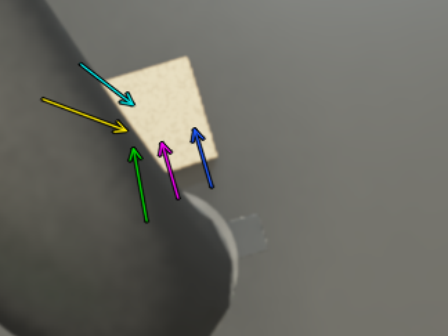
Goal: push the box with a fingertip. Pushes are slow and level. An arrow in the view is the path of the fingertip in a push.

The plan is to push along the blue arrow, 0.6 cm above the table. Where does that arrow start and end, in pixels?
From (211, 186) to (194, 129)

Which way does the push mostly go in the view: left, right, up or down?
up

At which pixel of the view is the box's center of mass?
(154, 121)

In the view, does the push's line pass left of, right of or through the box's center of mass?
Right of it

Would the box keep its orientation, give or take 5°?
No.
